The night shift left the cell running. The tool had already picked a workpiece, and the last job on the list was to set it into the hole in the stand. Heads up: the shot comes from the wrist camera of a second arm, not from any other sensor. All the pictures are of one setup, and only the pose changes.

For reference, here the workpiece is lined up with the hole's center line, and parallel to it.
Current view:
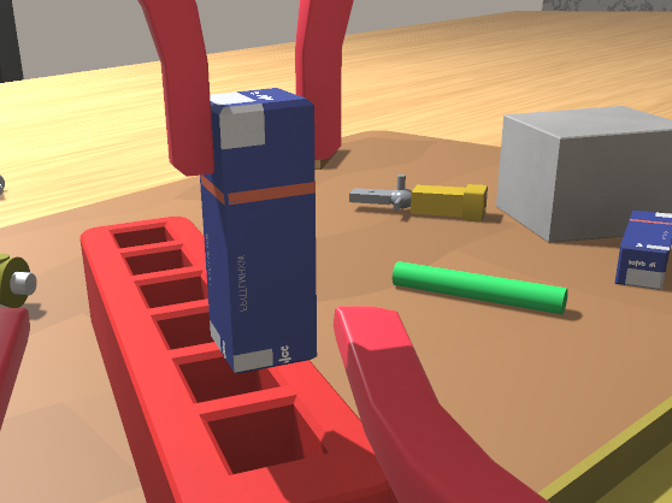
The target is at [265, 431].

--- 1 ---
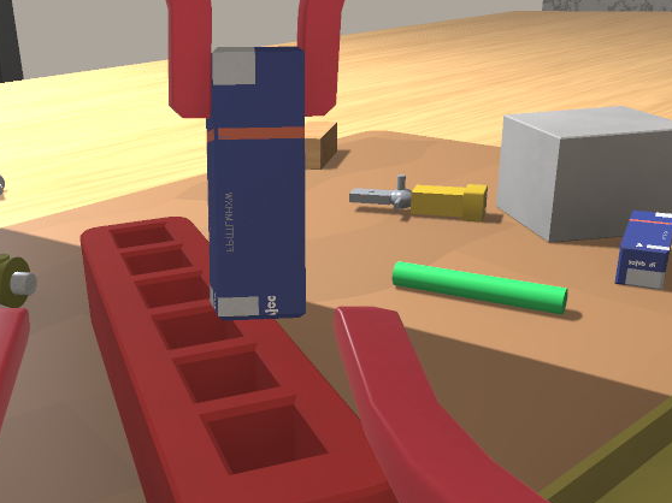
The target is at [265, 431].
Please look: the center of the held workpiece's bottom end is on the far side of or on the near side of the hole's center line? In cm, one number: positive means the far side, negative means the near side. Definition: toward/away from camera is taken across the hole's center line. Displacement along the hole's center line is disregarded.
0.2

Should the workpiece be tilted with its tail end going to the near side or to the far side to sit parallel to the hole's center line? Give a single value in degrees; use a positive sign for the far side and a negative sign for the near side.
-14.1

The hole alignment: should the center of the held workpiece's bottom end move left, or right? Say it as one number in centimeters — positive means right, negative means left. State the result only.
0.1

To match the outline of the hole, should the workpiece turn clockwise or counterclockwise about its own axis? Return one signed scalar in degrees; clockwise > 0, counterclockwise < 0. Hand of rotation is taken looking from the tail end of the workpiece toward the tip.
-9.7
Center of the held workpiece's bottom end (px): [255, 312]
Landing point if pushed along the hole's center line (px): [260, 426]

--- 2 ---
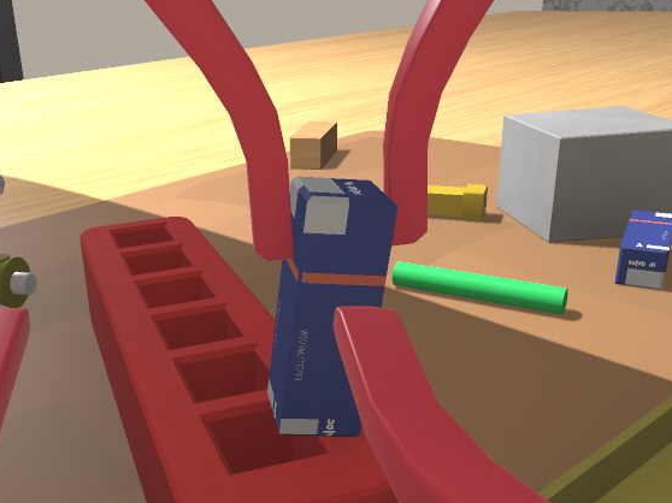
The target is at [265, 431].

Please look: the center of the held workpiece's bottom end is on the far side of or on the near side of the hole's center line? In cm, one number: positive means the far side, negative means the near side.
0.3

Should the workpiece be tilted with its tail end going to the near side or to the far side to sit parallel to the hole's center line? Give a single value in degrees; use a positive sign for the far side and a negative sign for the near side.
-1.9

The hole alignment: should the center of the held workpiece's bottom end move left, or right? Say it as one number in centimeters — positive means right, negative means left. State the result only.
-0.9

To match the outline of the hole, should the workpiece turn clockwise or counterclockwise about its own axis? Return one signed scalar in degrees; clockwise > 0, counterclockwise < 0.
-11.2
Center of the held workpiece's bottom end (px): [311, 417]
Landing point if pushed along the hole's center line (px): [311, 422]

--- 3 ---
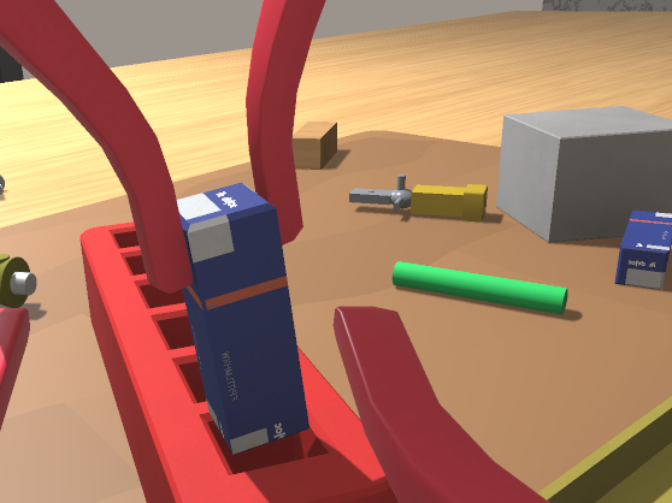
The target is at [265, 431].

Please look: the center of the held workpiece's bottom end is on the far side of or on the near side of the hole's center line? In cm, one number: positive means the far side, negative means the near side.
0.1

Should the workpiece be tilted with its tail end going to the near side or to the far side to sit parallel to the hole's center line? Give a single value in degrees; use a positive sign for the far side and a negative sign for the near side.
3.1

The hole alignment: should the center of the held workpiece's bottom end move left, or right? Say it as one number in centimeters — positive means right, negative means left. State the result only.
0.1

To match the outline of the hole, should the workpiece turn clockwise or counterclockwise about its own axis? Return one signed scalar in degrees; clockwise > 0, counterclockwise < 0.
1.5
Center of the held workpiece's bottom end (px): [258, 423]
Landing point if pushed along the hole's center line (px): [258, 427]

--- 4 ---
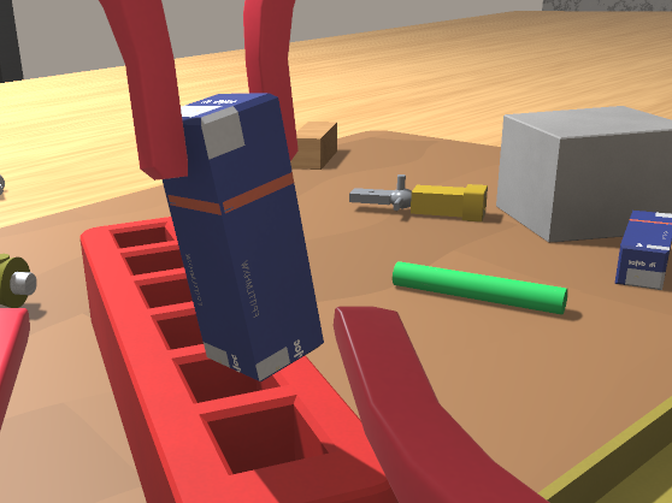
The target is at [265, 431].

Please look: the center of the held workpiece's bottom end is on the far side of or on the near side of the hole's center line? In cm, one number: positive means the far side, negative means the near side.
-0.2

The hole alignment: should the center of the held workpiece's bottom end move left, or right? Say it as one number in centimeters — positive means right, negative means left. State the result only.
-0.1

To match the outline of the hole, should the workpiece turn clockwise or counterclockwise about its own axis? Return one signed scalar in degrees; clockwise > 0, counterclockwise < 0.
21.2
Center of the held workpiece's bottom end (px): [265, 354]
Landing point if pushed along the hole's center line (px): [268, 436]

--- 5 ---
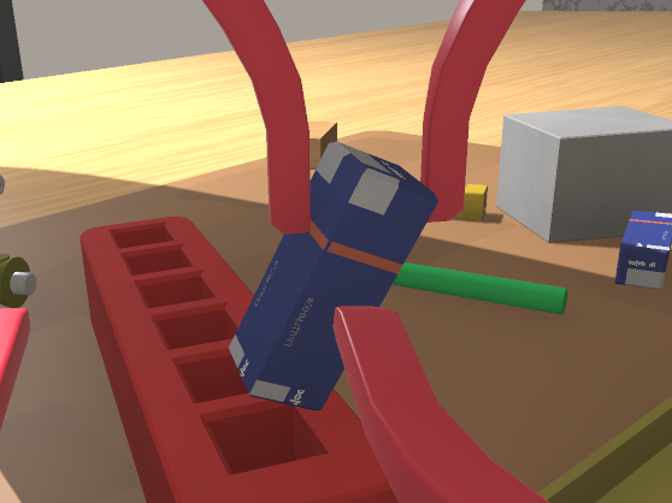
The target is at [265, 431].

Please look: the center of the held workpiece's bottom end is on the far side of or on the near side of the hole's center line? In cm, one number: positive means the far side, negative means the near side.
0.3

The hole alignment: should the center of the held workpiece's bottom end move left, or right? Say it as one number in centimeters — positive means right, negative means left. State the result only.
-0.2

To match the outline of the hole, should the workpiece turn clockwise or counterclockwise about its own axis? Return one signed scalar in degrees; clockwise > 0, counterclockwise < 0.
-1.2
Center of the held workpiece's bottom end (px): [271, 382]
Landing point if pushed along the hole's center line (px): [273, 422]
